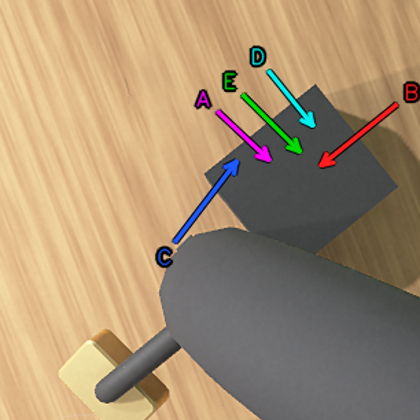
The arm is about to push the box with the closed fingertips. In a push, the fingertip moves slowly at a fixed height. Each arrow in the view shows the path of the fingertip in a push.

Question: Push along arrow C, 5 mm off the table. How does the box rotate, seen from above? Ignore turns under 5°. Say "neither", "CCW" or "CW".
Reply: CW
